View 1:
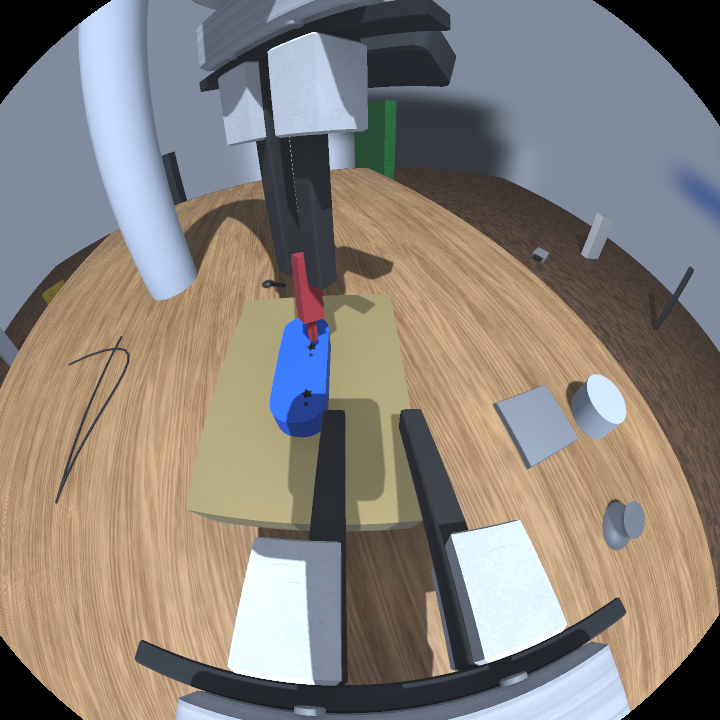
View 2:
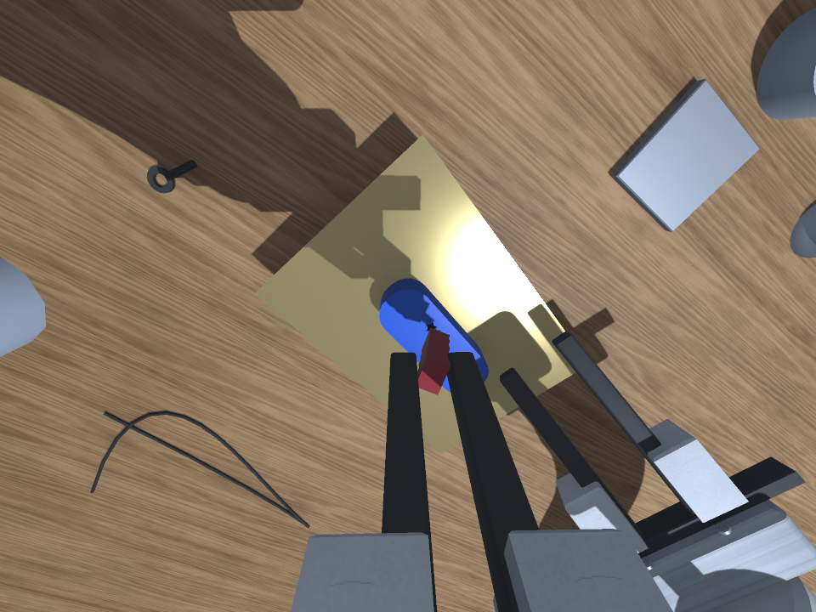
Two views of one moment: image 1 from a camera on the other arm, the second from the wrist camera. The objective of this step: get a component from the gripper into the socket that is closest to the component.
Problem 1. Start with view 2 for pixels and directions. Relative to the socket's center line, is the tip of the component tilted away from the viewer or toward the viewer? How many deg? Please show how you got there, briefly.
Tip at [436, 332]
30 mm back along its center line: [433, 360]
If it were straight, that would be at [445, 373]
The difference has a component of 13.5 px toward the viewer
At about 2.28 px/mm, that's 13.5 / 2.28 = 5.9 mm
Its rear end leans asin(5.9 / 30) = 11° that way, so its tip points away from the viewer
So: 11 degrees away
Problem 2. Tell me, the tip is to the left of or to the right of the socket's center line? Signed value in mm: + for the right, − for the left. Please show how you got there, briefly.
Tip at [436, 332], socket at [431, 327]
Gap along the axis ≈ 5.9 mm
Pushed straight in, it lands at [435, 326]
Its miss has a component of 4.0 px to the right
Scale that way ≈ 2.14 px/mm
Offset = 4.0 / 2.14 = 1.9 mm
So: 1.9
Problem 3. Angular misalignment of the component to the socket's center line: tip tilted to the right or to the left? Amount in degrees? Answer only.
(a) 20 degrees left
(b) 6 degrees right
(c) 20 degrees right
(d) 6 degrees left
b
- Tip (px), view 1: [313, 339]
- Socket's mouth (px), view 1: [311, 346]
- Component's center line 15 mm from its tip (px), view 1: [310, 312]
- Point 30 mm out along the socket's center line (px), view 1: [303, 299]
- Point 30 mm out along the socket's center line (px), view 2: [438, 365]
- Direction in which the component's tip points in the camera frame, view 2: [0.12, -0.25, 0.96]
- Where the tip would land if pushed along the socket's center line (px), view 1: [315, 347]
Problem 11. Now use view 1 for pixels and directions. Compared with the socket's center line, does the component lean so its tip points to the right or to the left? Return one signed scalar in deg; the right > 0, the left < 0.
-3
